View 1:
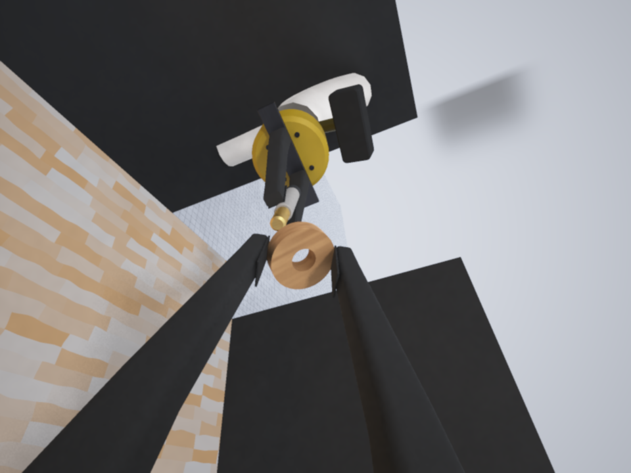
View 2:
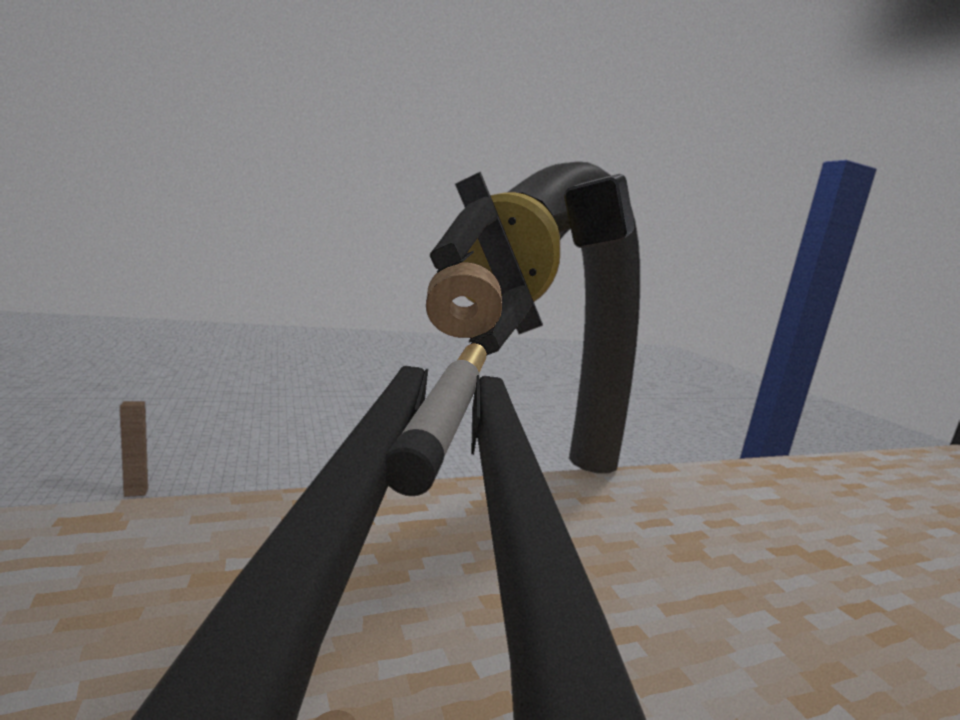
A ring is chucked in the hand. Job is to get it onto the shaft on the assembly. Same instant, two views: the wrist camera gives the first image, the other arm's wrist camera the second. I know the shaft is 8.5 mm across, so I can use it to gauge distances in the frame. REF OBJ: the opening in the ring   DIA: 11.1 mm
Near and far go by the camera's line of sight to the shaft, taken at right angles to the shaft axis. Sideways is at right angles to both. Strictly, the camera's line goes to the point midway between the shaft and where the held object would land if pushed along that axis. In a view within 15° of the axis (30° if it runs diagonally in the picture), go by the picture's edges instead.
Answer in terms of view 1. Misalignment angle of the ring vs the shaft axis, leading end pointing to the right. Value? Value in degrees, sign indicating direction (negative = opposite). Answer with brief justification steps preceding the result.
Leading end at [297, 251]
10 mm back along its center line: [304, 260]
If it were straight, that would be at [295, 260]
The difference has a component of 8.8 px to the right
At about 2.26 px/mm, that's 8.8 / 2.26 = 3.9 mm
Its rear end leans asin(3.9 / 10) = 23° that way, so its leading end points to the left
Answer: -23
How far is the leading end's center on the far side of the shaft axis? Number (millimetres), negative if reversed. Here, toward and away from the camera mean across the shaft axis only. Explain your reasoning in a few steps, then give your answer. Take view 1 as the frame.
View 1: leading end at [297, 251], shaft at [277, 224]
View 2: leading end at [463, 308], shaft at [475, 354]
Let g be the gap along the axis, d the offset away from view 1's camera, and s the offset to the right in view 1
s ≈ 13.9 mm
In view 1 it looks 7.2 mm out along the axis: 0.34 g + 0.93 d - 0.11 s = 7.2
In view 2 it looks 13.4 mm out along the axis: 0.35 g - 0.84 d + 0.42 s = 13.4
Solving: g = 23.5 mm, d = 0.8 mm
Answer: 0.8
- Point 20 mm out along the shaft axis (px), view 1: [271, 237]
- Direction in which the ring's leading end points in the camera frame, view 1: [-0.35, -0.39, 0.85]
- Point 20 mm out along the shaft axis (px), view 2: [484, 338]
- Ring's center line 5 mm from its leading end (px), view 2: [464, 301]
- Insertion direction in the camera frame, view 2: [-0.17, 0.32, -0.93]
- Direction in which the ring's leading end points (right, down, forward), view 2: [0.01, 0.64, -0.77]
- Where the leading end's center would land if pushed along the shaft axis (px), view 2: [450, 323]
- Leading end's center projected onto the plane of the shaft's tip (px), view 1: [301, 234]
